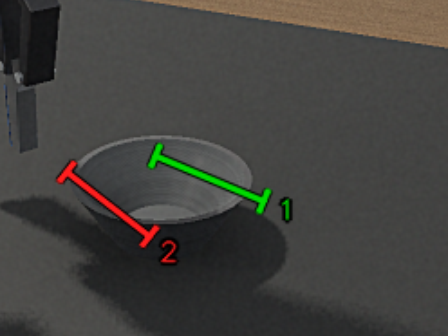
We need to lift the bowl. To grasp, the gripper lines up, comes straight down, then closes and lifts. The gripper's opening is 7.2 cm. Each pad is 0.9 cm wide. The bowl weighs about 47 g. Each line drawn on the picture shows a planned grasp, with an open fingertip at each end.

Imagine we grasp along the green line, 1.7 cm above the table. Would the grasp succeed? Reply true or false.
false
